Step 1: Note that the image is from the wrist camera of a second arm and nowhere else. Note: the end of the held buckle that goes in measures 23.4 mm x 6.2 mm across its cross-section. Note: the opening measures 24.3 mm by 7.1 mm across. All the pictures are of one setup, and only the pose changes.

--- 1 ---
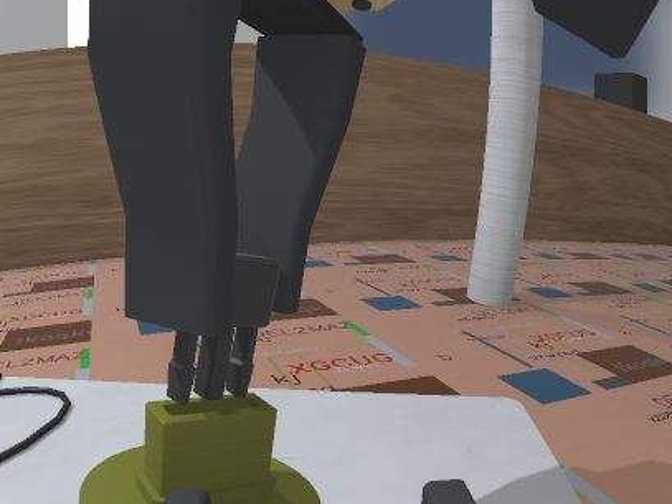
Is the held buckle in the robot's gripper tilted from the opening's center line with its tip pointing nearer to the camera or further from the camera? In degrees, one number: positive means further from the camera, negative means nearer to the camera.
-2.4
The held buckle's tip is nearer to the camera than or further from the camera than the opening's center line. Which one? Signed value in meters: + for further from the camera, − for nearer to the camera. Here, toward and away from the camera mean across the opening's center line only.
+0.003
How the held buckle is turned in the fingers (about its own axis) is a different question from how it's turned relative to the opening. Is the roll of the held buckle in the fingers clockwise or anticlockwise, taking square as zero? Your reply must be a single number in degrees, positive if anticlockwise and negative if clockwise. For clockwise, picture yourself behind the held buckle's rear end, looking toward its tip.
-18.6
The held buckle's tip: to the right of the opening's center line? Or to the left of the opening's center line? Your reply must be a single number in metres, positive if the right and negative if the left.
-0.001
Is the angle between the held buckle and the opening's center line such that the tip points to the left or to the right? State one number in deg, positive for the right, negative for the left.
-4.4

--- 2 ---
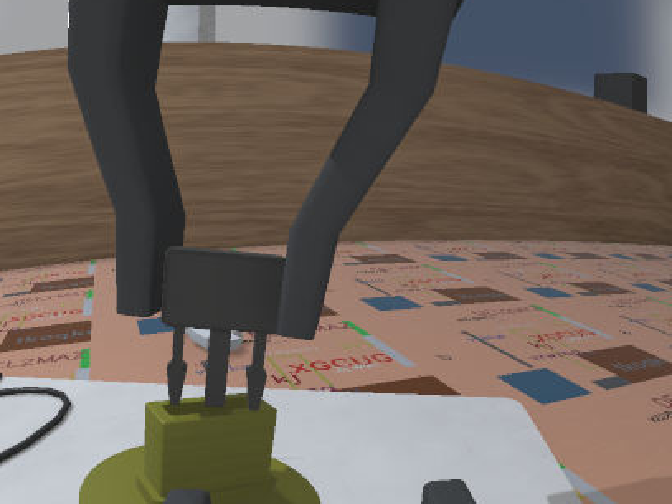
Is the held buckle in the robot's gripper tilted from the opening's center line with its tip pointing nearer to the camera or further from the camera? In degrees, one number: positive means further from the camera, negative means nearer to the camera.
0.0
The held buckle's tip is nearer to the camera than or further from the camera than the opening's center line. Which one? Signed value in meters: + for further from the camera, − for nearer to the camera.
-0.003
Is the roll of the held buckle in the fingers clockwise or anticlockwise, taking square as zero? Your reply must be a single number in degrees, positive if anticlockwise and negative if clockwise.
+14.7
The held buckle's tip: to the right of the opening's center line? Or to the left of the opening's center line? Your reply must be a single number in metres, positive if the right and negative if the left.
0.000
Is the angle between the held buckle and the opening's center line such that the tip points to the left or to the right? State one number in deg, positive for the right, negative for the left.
0.0

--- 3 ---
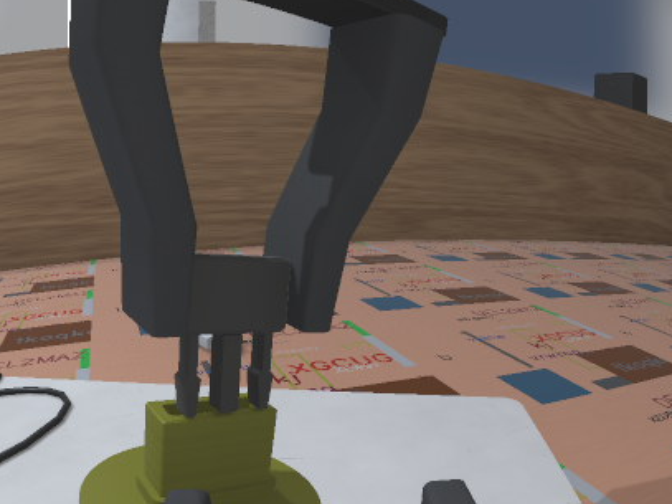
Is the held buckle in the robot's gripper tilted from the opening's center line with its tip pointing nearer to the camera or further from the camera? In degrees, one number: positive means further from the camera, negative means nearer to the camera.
-3.6
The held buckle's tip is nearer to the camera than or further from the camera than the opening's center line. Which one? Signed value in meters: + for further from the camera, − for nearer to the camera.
-0.005
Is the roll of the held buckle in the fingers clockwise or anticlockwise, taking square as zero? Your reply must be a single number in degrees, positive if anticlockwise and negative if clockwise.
0.0
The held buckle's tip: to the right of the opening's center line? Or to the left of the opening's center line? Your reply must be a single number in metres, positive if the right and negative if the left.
+0.003
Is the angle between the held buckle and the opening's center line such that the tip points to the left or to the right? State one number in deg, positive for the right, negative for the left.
+2.0

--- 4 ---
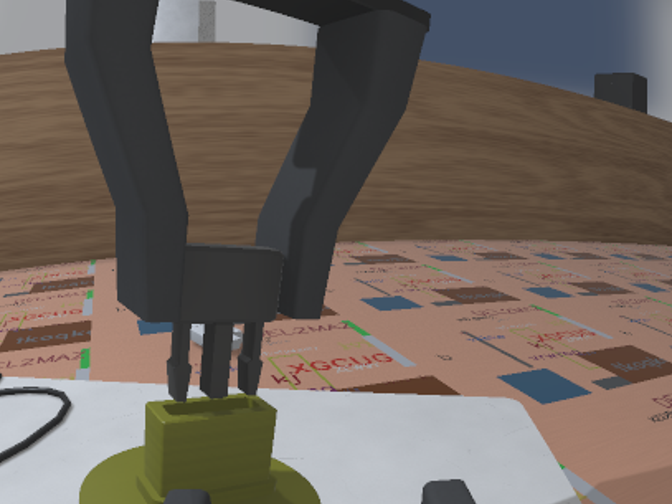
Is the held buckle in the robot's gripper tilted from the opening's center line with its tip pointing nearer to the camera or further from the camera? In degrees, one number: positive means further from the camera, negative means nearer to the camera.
0.0
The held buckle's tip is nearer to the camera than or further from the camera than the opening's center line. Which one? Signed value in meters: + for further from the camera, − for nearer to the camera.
0.000
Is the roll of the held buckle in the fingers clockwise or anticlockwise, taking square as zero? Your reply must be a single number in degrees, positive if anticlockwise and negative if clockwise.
0.0
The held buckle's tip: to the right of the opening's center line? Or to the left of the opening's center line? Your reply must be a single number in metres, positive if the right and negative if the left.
0.000
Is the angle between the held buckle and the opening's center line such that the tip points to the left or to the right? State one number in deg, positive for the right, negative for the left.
0.0

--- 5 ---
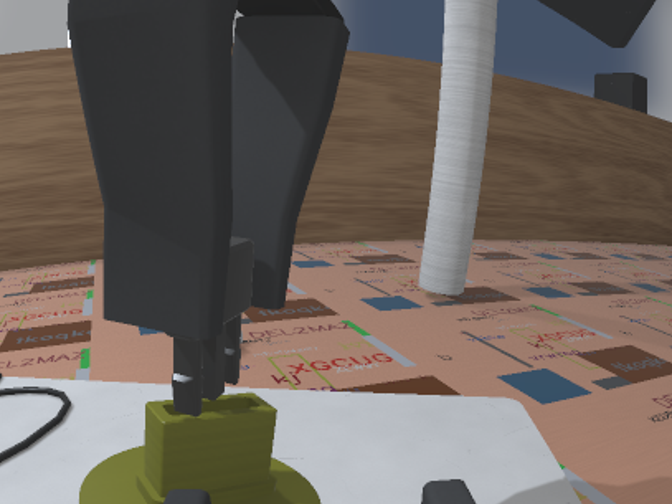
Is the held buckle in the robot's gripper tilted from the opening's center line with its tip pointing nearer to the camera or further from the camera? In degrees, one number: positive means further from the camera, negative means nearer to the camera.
+6.8
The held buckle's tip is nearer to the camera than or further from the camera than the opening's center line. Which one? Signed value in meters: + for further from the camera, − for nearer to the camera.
-0.002
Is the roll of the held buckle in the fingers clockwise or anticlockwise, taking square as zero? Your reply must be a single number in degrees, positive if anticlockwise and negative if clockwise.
-2.5
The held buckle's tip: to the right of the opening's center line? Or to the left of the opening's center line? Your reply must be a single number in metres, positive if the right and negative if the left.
-0.001
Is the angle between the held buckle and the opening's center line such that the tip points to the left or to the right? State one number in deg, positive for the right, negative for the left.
+3.3

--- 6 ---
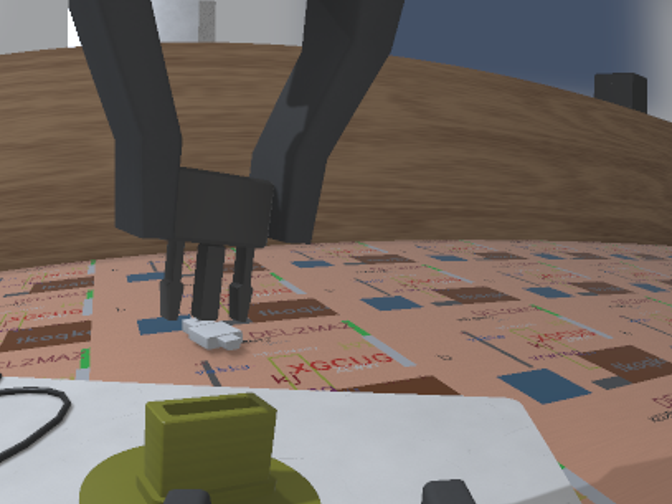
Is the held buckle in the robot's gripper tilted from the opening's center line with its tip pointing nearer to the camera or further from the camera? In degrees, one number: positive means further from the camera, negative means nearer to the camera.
-3.4
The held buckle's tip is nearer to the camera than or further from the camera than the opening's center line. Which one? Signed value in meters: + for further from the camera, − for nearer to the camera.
+0.008
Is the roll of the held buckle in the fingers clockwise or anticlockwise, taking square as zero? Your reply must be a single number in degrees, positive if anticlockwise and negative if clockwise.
+0.1
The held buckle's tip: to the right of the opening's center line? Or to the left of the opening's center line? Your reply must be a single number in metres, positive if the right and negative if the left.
-0.004
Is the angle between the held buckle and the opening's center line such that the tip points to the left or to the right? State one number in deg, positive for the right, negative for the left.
-0.7

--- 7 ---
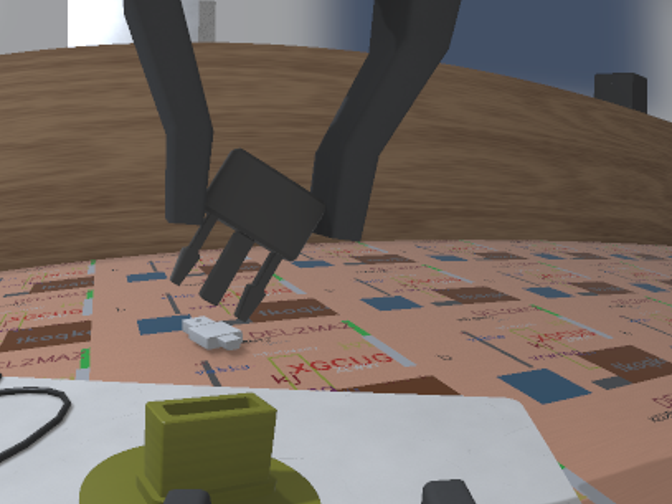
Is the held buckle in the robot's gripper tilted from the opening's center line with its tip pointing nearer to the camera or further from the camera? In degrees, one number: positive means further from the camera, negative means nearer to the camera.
-7.6
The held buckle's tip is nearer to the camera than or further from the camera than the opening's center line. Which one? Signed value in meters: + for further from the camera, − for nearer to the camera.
+0.008
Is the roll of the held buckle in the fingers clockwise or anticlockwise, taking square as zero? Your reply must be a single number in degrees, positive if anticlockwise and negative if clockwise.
+0.8
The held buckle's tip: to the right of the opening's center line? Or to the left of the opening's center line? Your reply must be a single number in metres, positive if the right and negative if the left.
-0.003
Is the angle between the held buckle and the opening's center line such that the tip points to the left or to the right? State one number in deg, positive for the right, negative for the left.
-24.5

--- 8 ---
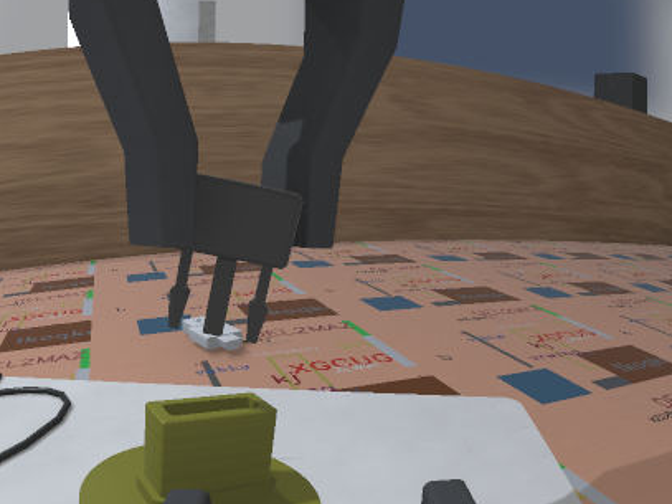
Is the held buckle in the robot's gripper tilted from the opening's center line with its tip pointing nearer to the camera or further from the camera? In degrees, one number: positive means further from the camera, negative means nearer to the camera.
+3.9
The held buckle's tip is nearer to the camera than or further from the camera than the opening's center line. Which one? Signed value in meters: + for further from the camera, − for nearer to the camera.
+0.002
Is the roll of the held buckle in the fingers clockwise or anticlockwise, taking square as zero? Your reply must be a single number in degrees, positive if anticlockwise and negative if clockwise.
-28.1
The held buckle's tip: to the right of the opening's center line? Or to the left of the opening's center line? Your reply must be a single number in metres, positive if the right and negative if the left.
-0.001
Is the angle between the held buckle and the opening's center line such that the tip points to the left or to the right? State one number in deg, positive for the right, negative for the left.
-5.7
